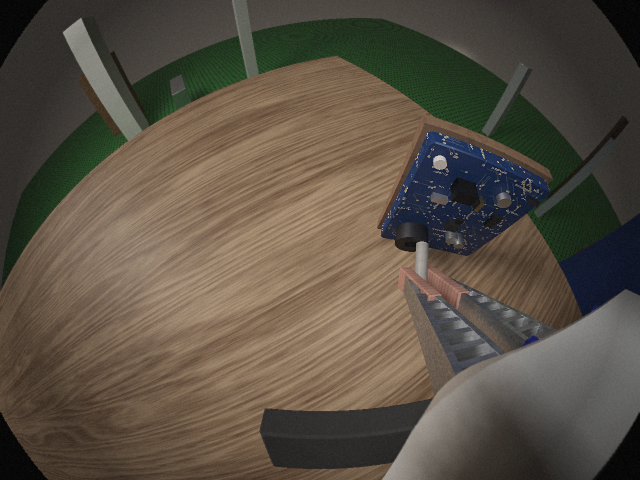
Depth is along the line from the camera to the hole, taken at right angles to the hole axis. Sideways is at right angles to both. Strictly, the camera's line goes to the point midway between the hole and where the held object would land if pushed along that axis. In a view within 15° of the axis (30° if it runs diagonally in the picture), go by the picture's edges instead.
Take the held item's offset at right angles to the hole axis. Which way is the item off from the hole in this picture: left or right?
right

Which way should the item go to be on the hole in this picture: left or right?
left
